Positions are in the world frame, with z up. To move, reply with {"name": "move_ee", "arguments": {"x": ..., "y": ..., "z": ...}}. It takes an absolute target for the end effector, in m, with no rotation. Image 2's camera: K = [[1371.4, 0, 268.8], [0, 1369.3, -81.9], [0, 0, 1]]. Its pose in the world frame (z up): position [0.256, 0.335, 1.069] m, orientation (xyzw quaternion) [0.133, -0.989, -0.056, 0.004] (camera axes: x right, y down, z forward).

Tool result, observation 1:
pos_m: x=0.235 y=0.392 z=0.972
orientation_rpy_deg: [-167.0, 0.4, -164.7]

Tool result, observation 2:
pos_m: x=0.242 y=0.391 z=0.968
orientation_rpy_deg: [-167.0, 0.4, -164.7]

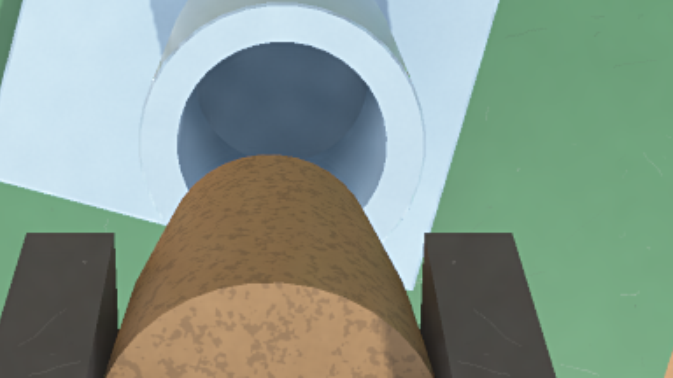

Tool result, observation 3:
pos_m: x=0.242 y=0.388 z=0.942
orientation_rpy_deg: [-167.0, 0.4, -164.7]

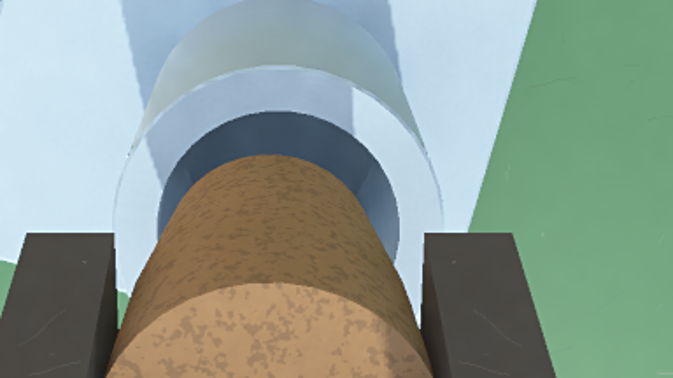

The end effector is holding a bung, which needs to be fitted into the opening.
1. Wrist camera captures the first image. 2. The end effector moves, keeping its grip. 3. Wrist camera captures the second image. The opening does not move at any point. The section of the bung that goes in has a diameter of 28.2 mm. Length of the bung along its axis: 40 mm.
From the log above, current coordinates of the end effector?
x=0.242 y=0.388 z=0.942
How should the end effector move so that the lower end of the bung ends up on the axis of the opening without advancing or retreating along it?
{"name": "move_ee", "arguments": {"x": 0.241, "y": 0.388, "z": 0.942}}
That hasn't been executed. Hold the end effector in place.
{"name": "move_ee", "arguments": {"x": 0.242, "y": 0.388, "z": 0.942}}
